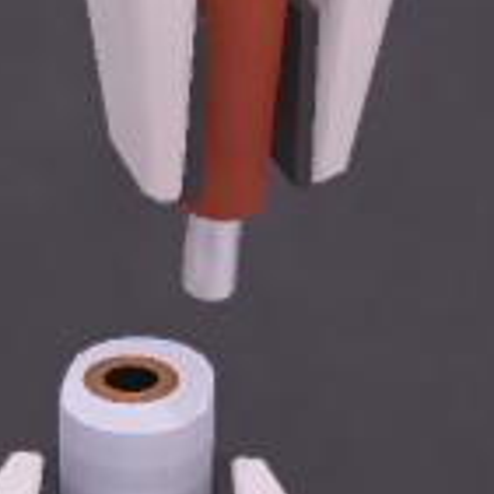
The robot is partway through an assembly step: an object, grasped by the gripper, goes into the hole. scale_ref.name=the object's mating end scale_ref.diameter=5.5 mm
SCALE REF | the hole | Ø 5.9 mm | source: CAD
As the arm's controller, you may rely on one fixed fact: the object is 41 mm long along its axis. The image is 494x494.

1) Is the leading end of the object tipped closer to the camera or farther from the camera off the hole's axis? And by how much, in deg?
farther, 13°
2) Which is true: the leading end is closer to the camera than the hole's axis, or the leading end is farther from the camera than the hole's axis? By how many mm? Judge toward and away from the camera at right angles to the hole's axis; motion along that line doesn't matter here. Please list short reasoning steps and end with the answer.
Leading end at x=208, y=289, hole at x=130, y=379
Gap along the axis ≈ 12.0 mm
Pushed straight in, it lands at x=206, y=404
Its miss has a component of 24.0 px closer to the camera
Scale that way ≈ 4.88 px/mm
Offset = 24.0 / 4.88 = 4.9 mm
Final answer: closer, 4.9 mm
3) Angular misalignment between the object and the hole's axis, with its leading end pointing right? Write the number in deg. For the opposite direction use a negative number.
-4
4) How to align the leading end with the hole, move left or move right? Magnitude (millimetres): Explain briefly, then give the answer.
Leading end at x=208, y=289, hole at x=130, y=379
Gap along the axis ≈ 12.0 mm
Pushed straight in, it lands at x=206, y=404
Its miss has a component of 76.0 px right
Scale that way ≈ 9.73 px/mm
Offset = 76.0 / 9.73 = 7.8 mm
Final answer: left, 7.8 mm
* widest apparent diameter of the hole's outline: 56 px
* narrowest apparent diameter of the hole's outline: 28 px
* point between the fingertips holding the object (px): x=225, y=166
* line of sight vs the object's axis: 54°
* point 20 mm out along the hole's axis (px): x=132, y=191
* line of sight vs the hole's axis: 63°
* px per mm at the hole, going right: 9.6
